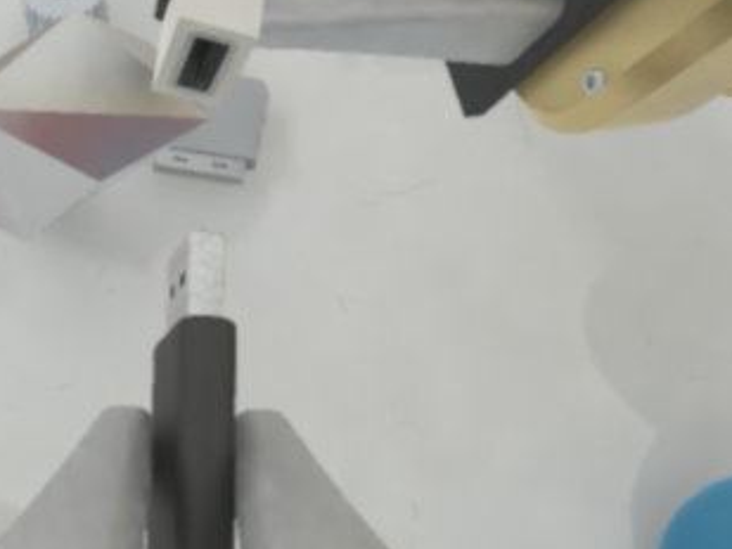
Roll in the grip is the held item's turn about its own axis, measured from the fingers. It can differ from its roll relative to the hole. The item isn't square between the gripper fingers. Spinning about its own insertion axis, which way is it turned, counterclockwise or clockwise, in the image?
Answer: clockwise

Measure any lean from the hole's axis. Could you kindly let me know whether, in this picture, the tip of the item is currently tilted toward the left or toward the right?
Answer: The tip is tilted toward the left.

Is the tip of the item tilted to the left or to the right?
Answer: The tip is tilted to the left.

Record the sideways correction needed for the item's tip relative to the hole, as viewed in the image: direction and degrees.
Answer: Right, 6.3°

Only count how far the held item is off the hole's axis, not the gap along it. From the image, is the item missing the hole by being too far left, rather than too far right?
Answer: No
